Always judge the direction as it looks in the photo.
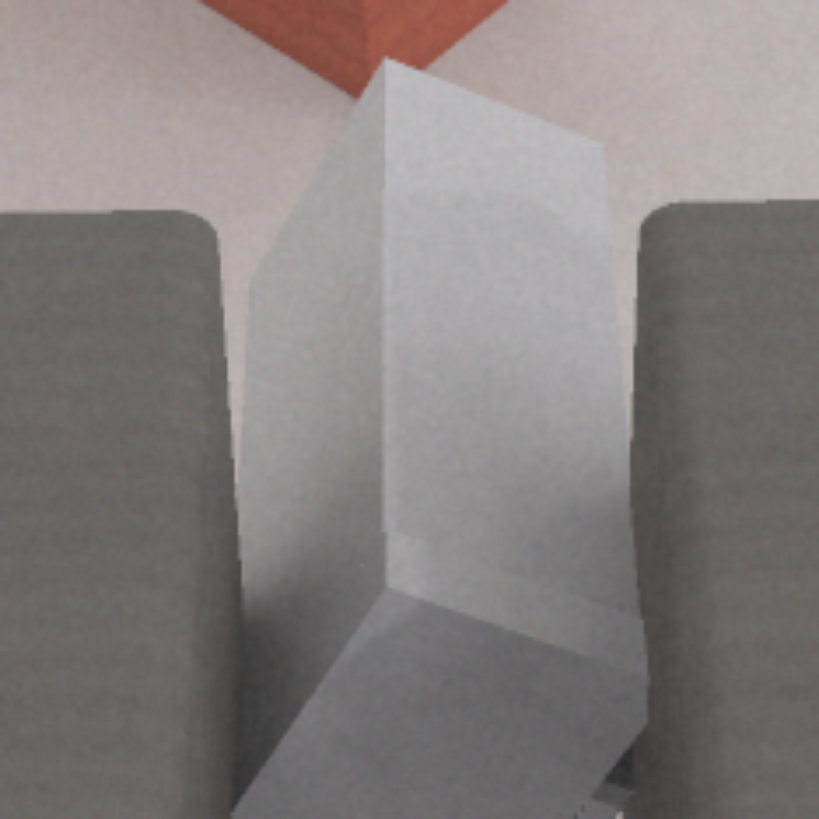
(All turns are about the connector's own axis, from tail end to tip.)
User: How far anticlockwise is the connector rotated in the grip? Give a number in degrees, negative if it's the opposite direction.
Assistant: -27
